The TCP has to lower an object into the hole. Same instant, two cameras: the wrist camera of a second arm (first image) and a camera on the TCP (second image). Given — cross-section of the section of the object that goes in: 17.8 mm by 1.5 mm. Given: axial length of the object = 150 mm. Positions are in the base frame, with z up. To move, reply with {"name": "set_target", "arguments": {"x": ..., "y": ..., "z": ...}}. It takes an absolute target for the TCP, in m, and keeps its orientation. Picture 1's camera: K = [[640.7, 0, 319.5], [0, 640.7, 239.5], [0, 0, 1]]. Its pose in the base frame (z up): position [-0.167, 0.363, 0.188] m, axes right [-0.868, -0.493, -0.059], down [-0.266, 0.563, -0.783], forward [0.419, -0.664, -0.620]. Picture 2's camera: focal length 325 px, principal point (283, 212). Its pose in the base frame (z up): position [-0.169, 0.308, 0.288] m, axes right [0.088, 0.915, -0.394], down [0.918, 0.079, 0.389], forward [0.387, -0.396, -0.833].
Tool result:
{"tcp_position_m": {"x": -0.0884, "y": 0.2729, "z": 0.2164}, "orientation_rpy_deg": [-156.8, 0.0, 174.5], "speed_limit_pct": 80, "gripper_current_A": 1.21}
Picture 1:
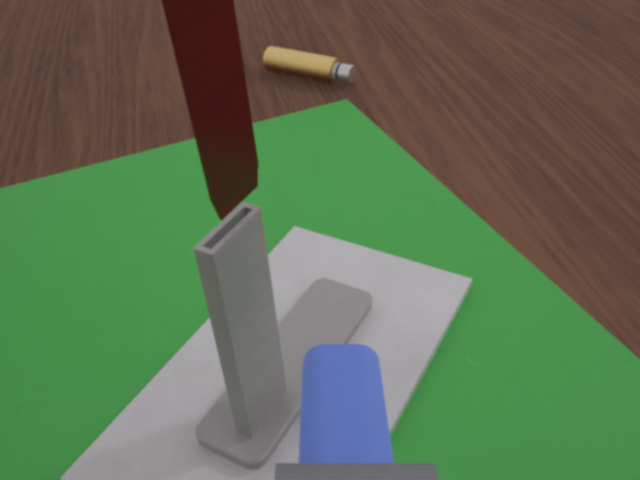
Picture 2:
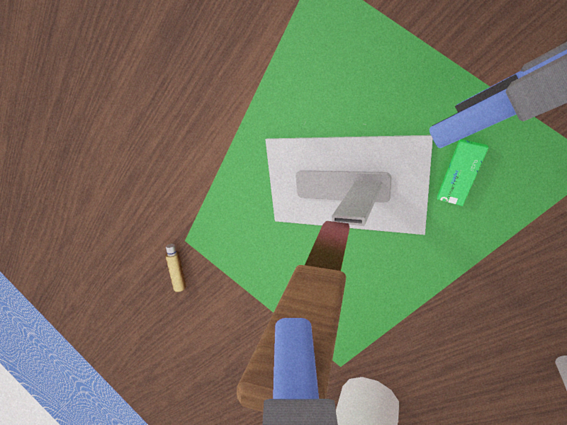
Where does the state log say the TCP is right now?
{"x": -0.0884, "y": 0.2729, "z": 0.2164}
